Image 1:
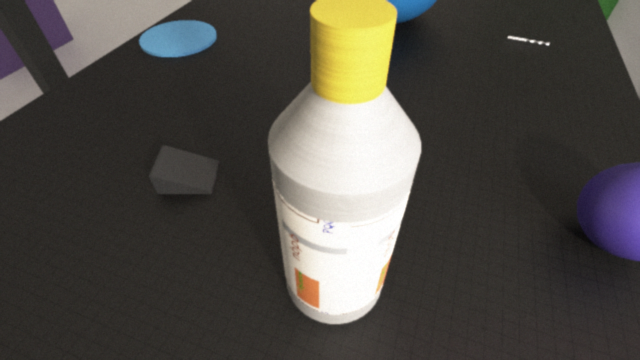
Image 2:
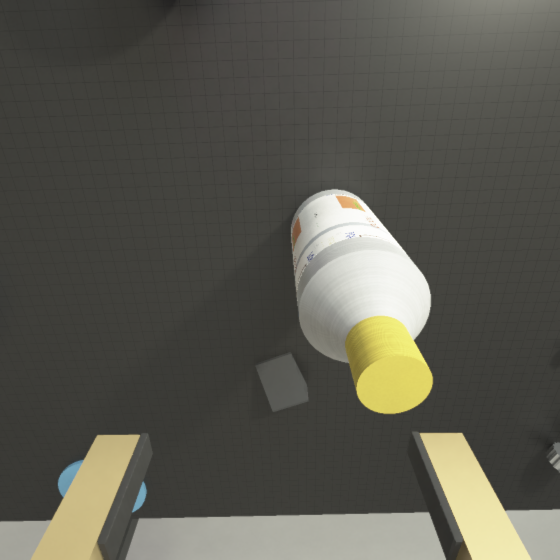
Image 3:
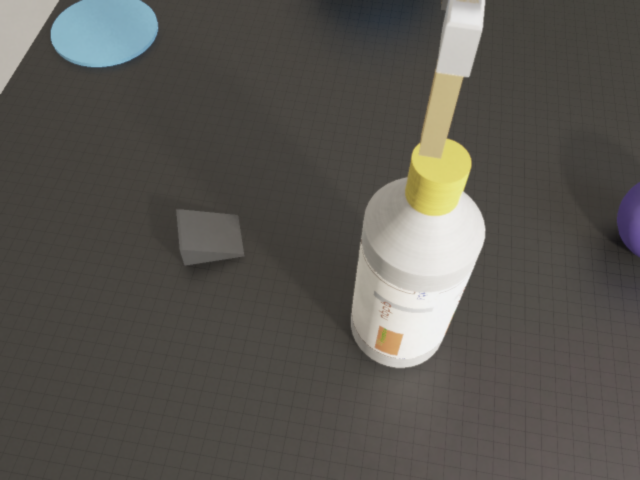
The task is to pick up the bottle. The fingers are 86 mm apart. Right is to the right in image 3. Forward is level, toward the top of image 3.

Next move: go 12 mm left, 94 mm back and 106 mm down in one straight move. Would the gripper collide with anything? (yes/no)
yes
